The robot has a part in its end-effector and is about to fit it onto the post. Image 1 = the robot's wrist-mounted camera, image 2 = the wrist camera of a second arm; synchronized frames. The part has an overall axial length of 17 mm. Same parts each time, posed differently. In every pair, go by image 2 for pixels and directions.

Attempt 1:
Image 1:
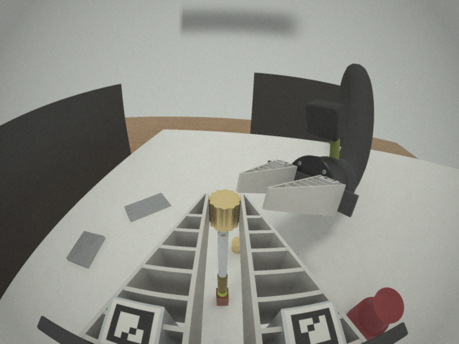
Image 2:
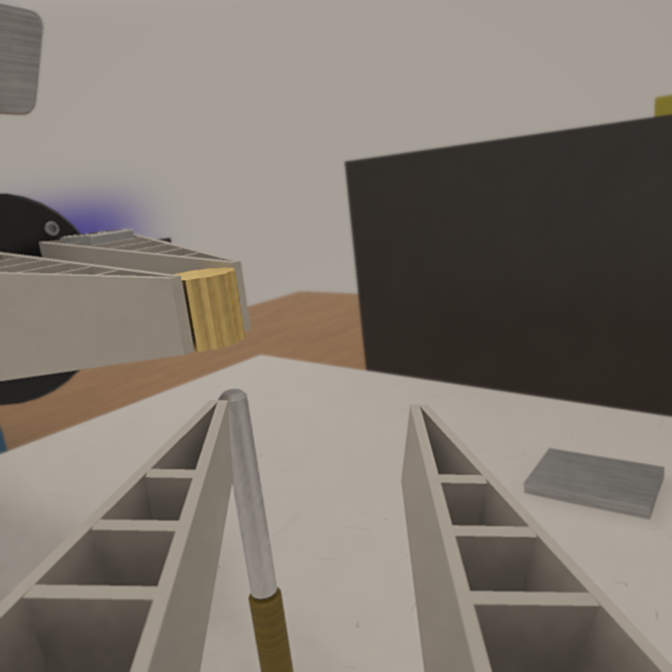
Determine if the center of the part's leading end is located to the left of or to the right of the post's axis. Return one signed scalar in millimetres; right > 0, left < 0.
-3
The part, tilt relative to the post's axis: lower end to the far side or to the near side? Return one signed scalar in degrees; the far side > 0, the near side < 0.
0
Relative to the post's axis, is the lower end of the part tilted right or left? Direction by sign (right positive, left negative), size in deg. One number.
0

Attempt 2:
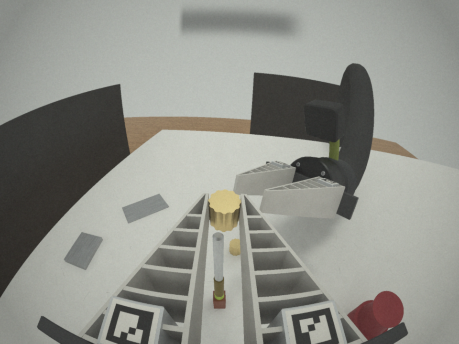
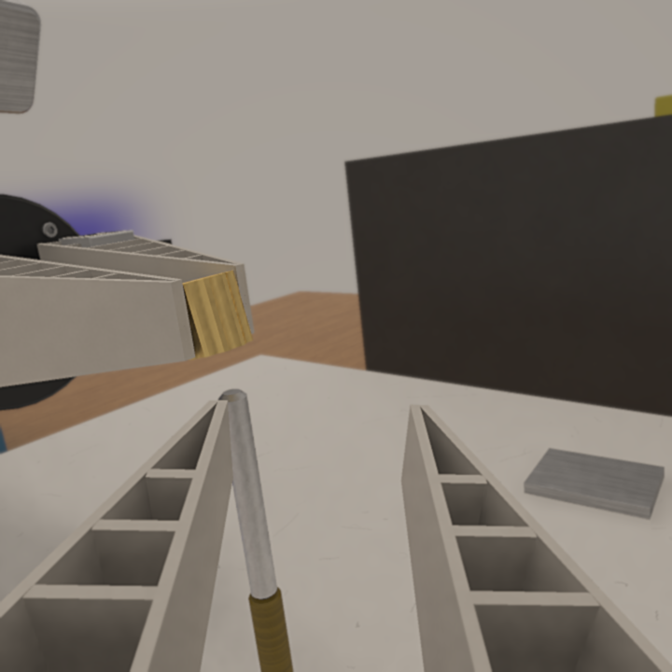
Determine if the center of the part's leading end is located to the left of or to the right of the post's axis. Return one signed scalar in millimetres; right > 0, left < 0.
-2
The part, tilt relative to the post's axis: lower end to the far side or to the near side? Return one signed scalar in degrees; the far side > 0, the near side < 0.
-6
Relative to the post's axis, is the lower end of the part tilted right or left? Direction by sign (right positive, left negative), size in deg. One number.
7

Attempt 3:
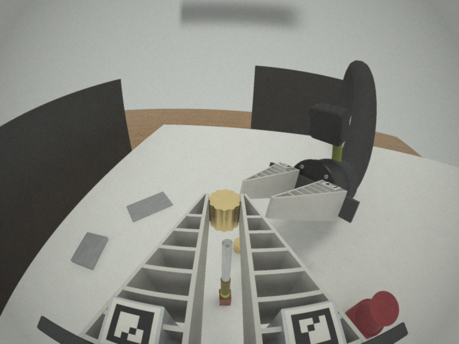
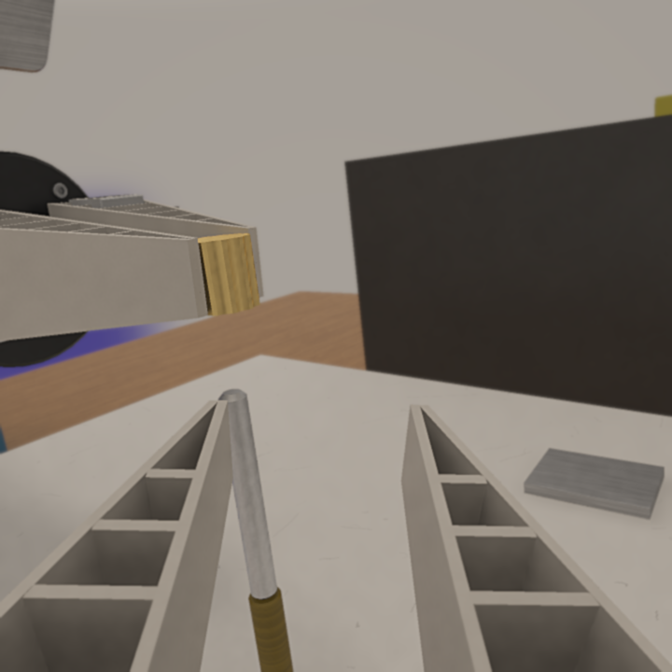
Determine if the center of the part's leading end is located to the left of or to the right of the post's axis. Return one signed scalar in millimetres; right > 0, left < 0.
2
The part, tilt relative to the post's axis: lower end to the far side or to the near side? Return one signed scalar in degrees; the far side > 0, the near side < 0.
0
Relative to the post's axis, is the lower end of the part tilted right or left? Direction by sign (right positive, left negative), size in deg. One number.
0

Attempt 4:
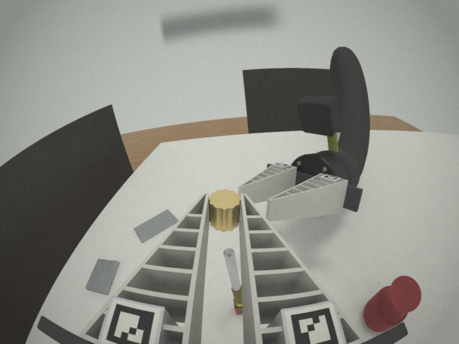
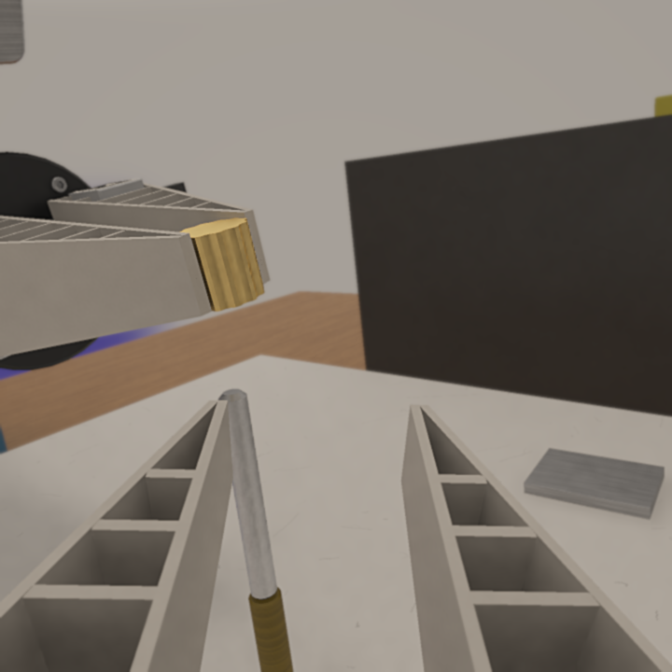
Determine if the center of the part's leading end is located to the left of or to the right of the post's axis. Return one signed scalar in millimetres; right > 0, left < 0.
3
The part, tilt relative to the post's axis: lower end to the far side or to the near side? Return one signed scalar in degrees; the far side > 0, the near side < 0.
6
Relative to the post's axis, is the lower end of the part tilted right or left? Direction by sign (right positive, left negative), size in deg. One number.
6

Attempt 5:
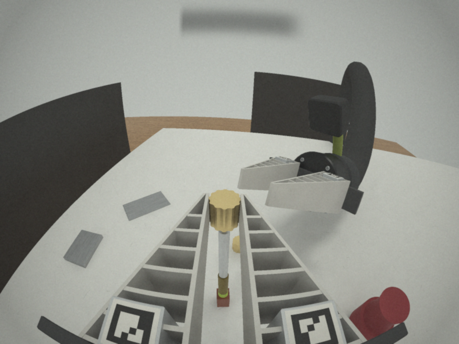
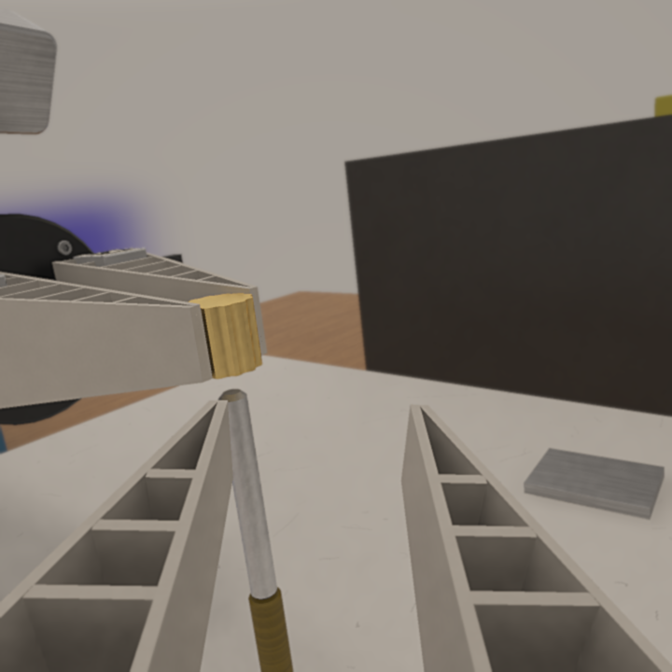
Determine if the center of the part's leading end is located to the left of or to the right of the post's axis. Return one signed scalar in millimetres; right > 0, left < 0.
0
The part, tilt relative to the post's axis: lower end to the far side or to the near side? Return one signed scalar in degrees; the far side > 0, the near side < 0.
0
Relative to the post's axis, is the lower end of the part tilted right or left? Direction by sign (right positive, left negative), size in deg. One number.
0

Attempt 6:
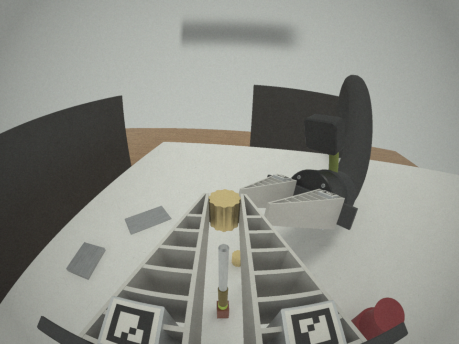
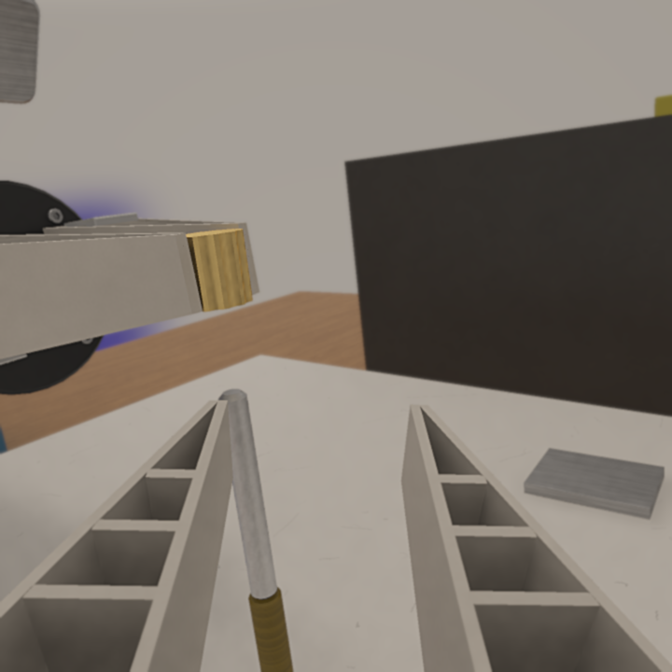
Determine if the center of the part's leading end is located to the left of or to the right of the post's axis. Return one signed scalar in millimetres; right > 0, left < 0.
0
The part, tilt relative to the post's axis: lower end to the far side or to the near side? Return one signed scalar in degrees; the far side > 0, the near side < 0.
0
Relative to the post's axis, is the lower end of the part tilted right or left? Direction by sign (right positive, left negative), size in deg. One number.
0
